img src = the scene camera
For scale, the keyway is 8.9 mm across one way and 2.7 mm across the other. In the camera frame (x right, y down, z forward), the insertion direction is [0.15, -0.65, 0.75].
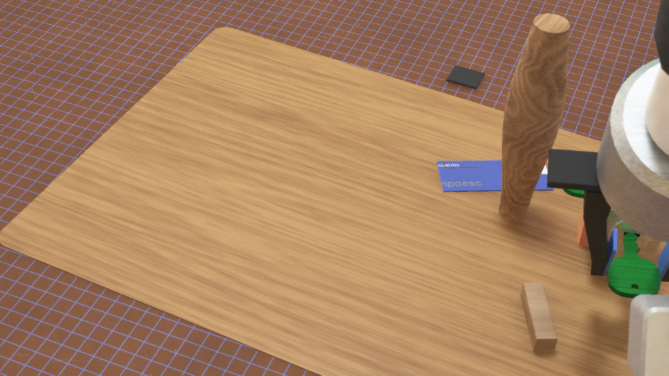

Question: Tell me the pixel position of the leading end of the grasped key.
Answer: (630, 234)

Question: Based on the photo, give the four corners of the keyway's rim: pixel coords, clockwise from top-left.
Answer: (624, 231), (640, 233), (639, 237), (623, 235)

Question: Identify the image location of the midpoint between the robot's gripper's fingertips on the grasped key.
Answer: (631, 268)

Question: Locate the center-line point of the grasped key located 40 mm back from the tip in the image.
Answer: (634, 286)

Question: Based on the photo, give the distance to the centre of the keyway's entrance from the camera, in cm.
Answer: 62.6 cm

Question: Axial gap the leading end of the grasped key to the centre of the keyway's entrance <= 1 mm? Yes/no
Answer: yes

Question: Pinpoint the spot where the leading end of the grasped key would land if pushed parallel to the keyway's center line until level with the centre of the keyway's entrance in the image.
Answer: (630, 234)

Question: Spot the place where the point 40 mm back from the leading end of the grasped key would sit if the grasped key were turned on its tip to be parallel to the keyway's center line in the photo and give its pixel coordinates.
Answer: (635, 284)

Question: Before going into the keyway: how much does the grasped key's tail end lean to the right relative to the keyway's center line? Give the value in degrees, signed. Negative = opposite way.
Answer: -1

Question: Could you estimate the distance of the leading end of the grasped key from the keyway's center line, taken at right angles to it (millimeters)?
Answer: 0.6 mm
